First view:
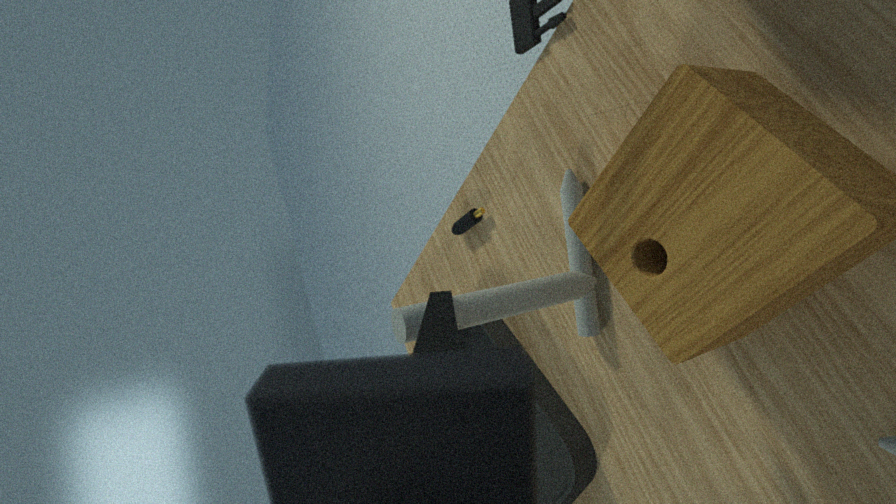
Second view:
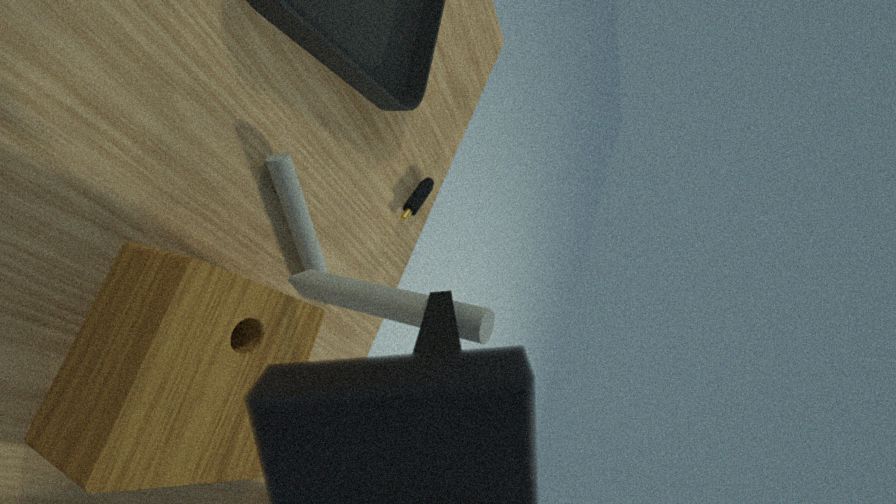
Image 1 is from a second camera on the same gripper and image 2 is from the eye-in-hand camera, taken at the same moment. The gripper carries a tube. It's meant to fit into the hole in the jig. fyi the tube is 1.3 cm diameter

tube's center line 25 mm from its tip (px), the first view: (553, 290)
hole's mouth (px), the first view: (648, 258)
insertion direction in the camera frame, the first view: [0.87, -0.14, 0.47]
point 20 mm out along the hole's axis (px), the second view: (280, 347)
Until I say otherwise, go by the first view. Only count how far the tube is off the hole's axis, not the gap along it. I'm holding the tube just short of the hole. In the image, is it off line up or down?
down
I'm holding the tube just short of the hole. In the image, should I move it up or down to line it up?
up
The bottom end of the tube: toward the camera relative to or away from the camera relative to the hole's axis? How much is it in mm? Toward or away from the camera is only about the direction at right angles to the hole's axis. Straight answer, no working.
31.0 mm away
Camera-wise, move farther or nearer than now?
Nearer
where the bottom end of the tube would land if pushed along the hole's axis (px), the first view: (594, 280)
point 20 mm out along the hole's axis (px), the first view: (614, 265)
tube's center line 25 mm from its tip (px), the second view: (331, 289)
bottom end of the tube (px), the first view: (594, 280)
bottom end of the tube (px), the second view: (290, 279)
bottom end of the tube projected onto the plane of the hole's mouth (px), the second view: (290, 279)
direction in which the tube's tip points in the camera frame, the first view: [0.87, -0.14, 0.47]
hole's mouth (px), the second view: (247, 336)
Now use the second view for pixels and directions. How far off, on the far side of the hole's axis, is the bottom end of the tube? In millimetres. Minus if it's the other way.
+11.8
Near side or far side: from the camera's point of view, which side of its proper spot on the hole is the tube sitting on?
Far side
